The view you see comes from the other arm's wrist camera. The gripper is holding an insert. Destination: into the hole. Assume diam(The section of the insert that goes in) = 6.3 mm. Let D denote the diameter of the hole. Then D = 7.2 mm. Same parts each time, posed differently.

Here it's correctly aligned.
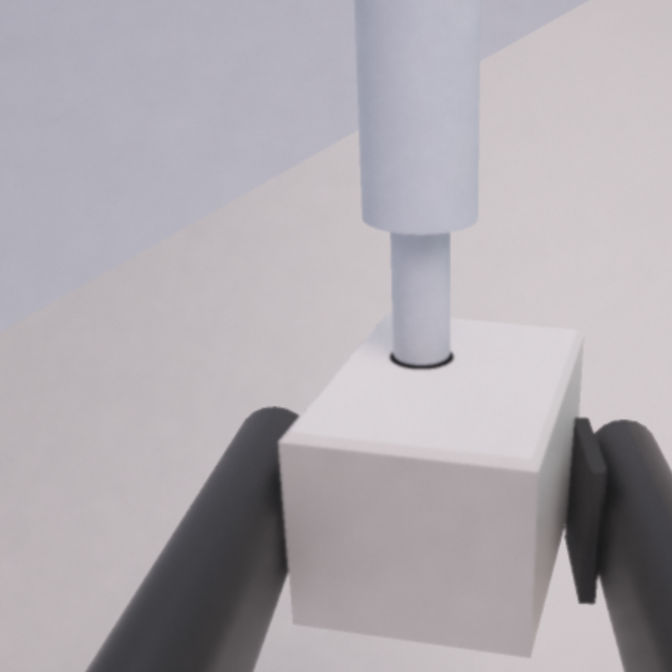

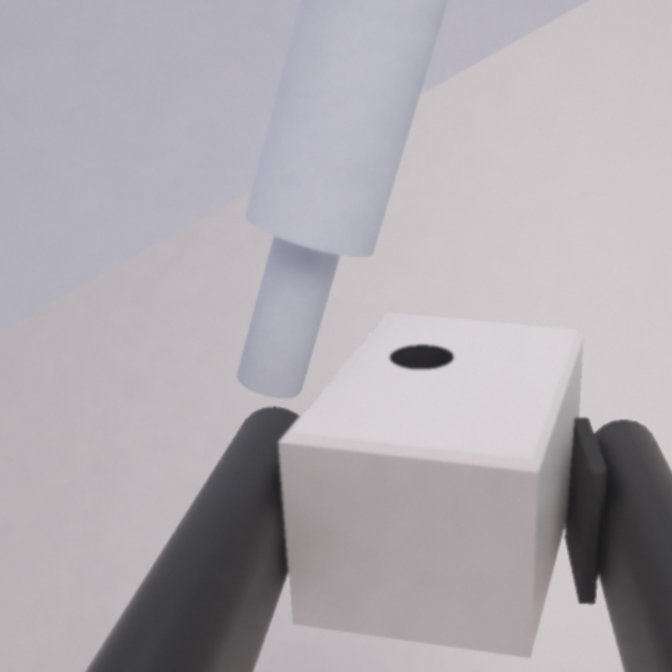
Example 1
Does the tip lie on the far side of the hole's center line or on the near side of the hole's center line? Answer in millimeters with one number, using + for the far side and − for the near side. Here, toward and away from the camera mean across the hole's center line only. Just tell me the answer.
-11.8
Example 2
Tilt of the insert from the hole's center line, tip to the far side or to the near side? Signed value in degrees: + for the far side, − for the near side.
-5.4
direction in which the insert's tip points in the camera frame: [-0.32, 0.91, 0.27]

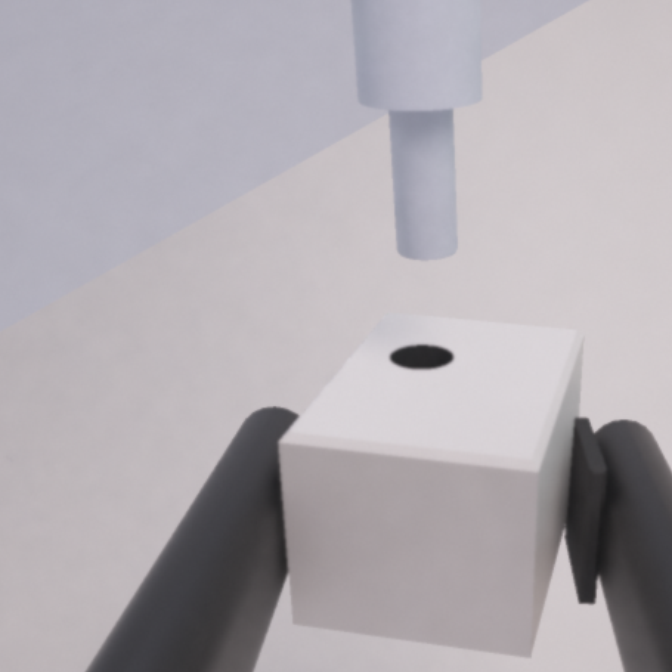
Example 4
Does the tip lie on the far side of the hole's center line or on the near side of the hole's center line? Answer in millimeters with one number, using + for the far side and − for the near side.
-2.0
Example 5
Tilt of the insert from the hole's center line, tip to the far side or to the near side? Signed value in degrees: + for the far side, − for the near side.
+0.3
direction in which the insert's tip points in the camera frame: [0.01, 0.90, 0.43]

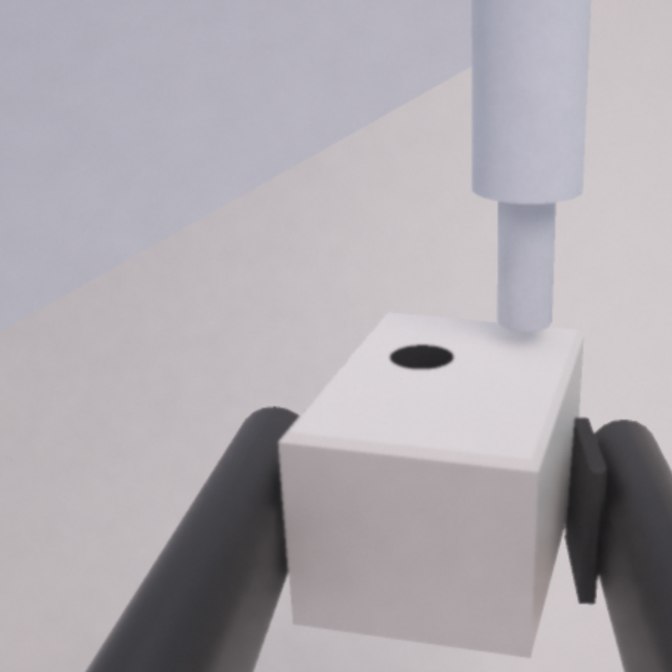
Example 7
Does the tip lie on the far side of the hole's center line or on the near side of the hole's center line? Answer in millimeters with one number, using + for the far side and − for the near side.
+5.1
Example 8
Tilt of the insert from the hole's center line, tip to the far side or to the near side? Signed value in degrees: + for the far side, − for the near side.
-0.3
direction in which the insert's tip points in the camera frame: [-0.02, 0.91, 0.42]
